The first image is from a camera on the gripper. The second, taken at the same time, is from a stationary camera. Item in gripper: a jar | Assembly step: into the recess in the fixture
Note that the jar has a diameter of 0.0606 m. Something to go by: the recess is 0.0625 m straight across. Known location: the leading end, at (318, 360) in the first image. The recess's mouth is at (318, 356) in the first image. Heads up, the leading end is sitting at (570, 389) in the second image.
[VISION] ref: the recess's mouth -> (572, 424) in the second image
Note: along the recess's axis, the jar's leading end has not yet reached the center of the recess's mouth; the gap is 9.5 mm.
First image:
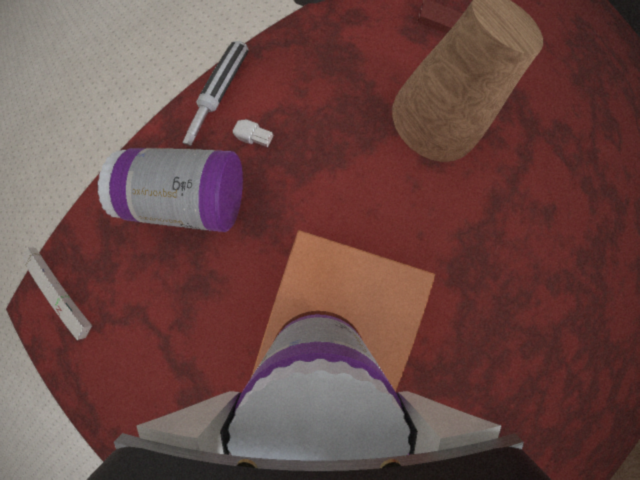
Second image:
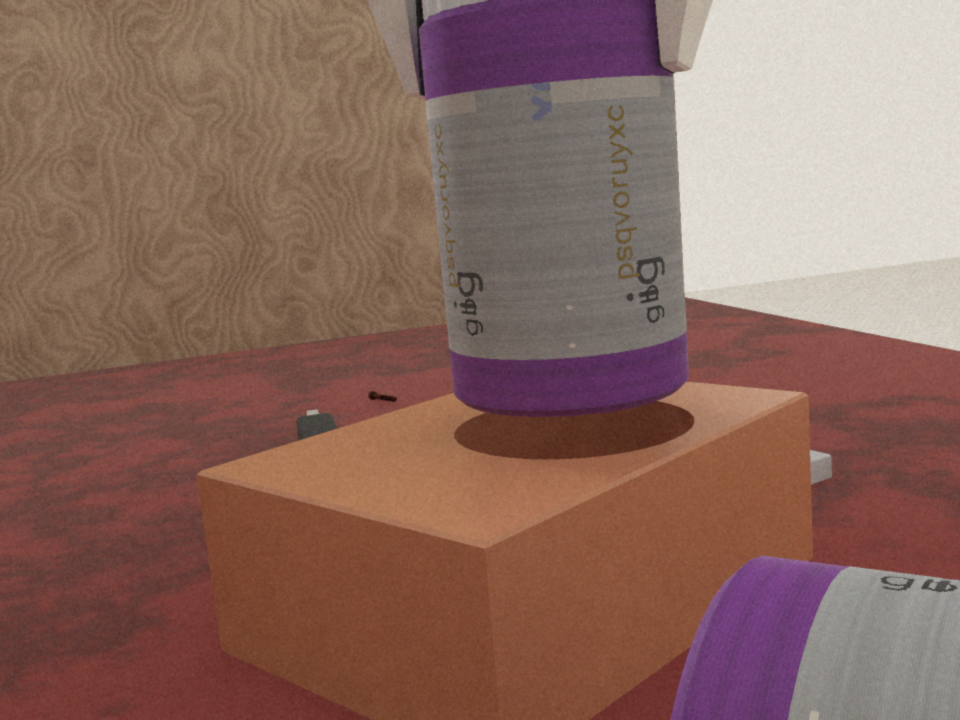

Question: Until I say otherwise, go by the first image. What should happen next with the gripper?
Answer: It's lined up and straight, so push it straight in.
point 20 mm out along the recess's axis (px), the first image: (318, 365)
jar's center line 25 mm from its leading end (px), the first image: (318, 373)
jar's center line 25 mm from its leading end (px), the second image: (563, 293)
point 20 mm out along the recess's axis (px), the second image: (567, 349)
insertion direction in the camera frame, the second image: [0.08, 0.98, 0.18]
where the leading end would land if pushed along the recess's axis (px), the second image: (572, 424)
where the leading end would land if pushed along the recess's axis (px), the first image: (318, 356)
